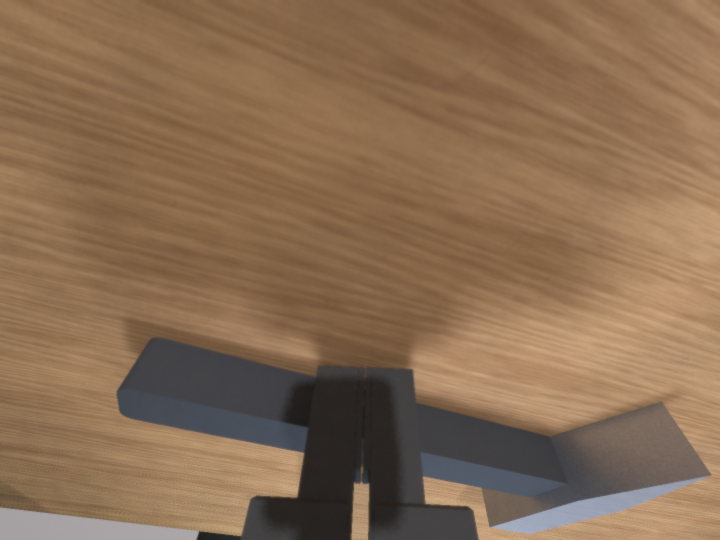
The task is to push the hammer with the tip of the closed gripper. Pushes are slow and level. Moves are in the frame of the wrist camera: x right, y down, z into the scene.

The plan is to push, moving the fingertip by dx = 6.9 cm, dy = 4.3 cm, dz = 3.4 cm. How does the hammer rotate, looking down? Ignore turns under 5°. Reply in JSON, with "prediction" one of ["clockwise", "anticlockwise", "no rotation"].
{"prediction": "anticlockwise"}
